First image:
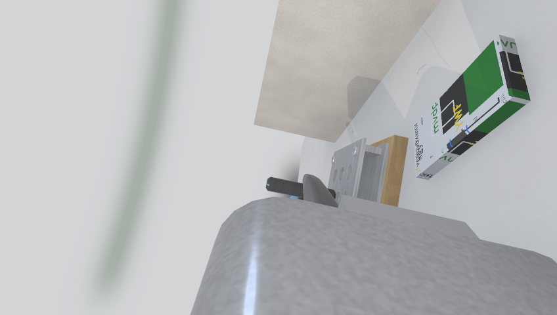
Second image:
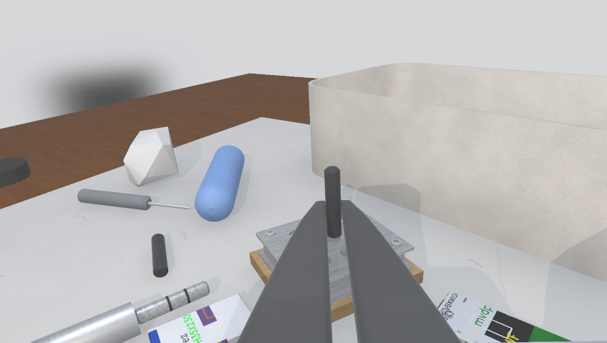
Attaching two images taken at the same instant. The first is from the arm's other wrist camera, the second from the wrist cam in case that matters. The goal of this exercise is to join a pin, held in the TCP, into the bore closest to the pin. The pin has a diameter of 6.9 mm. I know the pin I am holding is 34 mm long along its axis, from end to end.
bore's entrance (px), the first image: [337, 198]
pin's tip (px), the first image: [334, 196]
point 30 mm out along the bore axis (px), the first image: [276, 185]
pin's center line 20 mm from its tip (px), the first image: [294, 188]
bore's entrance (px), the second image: [332, 238]
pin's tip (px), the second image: [334, 235]
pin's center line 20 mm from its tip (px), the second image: [333, 196]
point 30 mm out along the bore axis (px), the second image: [331, 178]
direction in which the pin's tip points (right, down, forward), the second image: [0.06, 0.92, 0.39]
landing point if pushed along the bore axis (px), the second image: [334, 238]
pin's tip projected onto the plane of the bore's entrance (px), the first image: [337, 197]
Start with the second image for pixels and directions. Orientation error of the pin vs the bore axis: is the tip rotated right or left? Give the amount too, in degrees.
1° right
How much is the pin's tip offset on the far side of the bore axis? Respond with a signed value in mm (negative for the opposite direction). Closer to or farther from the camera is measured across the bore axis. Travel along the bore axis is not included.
0.0
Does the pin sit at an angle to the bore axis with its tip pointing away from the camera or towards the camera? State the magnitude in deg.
0°
